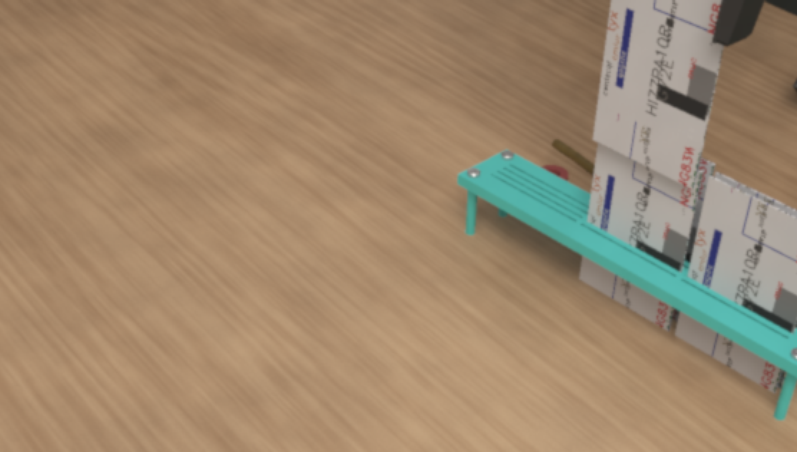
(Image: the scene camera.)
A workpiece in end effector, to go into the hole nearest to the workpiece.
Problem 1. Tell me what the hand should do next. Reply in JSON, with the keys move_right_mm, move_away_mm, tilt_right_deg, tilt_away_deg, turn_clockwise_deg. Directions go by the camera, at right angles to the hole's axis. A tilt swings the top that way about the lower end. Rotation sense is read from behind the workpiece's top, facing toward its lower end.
{"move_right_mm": -0.1, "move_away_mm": 0.0, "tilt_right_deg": 0, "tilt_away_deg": 0, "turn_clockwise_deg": 0}
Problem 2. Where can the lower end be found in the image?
[642, 164]
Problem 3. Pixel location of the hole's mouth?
[627, 249]
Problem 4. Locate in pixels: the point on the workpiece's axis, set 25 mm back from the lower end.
[650, 111]
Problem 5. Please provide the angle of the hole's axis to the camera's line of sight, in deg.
55
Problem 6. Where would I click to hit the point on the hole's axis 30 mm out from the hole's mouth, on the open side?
[636, 193]
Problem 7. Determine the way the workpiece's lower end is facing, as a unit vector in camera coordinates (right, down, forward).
[-0.05, 0.76, 0.65]
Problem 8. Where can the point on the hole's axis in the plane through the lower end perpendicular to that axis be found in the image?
[641, 164]
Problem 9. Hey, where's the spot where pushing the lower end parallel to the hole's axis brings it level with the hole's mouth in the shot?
[627, 249]
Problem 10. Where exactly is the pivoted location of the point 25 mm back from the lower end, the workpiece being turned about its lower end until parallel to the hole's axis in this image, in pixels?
[651, 111]
